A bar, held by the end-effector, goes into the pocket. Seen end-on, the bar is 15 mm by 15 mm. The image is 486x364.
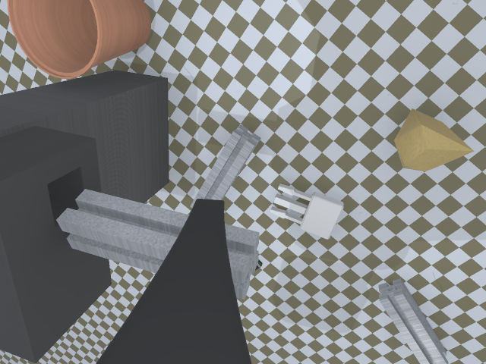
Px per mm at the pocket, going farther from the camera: 2.0
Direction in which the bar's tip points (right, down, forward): [-0.95, -0.21, 0.24]
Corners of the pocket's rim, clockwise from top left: [47, 184], [82, 165], [88, 204], [55, 227]
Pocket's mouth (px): [69, 195]
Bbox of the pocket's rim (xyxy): [47, 165, 88, 227]

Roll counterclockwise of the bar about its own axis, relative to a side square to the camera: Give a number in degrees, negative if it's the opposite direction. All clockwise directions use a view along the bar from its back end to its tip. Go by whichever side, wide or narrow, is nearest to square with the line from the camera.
-33

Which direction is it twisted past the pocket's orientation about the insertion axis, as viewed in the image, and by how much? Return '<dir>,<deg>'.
counterclockwise,17

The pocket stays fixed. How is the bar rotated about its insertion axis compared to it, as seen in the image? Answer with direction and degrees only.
counterclockwise 17 degrees
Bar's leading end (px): [78, 218]

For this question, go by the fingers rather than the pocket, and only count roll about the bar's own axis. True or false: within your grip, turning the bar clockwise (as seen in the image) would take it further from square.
False

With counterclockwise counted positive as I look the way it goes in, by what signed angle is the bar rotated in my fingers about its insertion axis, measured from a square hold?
17°

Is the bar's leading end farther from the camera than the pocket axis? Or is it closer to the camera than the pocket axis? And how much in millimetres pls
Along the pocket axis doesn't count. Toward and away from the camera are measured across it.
6 mm farther

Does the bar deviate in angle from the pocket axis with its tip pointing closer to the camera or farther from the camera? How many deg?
0°
